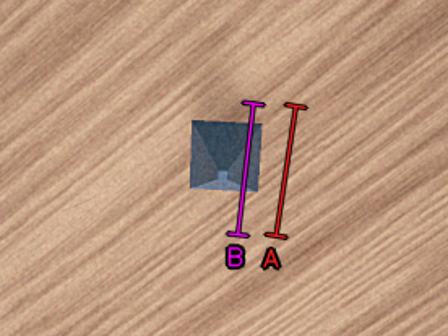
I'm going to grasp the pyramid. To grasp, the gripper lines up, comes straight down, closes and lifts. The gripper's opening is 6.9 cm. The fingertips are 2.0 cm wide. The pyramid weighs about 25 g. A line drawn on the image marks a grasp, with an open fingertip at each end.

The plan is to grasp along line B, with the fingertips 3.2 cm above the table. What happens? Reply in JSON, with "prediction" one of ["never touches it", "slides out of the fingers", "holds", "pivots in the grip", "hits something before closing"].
{"prediction": "holds"}
